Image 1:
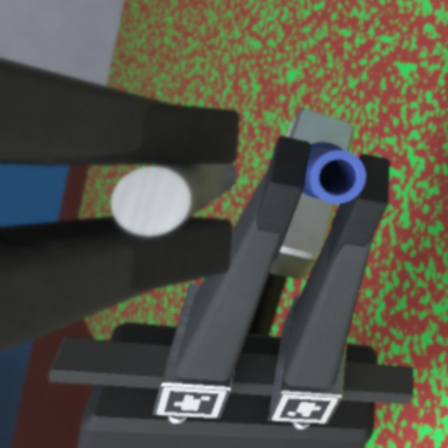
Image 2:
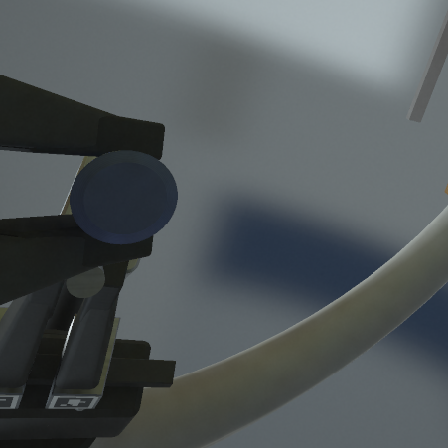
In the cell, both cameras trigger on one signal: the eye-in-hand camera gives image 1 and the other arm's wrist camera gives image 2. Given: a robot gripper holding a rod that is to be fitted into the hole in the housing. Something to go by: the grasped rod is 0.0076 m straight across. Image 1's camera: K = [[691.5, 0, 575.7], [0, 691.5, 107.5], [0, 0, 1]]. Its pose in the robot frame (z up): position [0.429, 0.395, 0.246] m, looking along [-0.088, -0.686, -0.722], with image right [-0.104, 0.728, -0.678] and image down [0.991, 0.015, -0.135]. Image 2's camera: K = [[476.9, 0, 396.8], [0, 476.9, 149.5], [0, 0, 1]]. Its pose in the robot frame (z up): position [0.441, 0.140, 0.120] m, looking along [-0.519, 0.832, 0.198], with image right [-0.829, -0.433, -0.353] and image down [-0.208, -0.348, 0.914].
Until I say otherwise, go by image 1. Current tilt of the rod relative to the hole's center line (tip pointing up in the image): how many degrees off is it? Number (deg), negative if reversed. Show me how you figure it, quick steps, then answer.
Tip at (215, 175)
50 mm back along its center line: (169, 194)
If it were straight, that would be at (205, 196)
The difference has a component of 3.5 px up in the image
At about 7.91 px/mm, that's 3.5 / 7.91 = 0.4 mm
Its back end leans asin(0.4 / 50) = 0° that way
Answer: 0
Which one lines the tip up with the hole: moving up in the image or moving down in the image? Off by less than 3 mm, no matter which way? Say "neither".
neither
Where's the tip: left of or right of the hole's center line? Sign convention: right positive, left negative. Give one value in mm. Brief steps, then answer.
Tip at (215, 175), hole at (338, 176)
Gap along the axis ≈ 10.3 mm
Pushed straight in, it lands at (216, 172)
Its miss has a component of 121.7 px left
Scale that way ≈ 5.08 px/mm
Offset = 121.7 / 5.08 = 24.0 mm
Answer: -24.0
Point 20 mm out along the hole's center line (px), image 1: (351, 182)
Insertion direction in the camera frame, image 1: [-0.44, 0.03, 0.90]
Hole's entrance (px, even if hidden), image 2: (118, 183)
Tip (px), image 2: (86, 281)
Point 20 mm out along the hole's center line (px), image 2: (116, 178)
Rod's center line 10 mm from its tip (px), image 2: (86, 275)
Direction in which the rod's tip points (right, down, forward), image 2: [0.54, -0.08, -0.84]
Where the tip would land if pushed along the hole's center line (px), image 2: (84, 292)
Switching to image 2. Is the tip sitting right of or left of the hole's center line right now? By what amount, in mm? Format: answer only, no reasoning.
Left, 6.3 mm
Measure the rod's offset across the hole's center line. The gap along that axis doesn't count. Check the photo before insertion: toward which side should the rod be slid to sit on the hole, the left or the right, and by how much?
The right, 6.3 mm
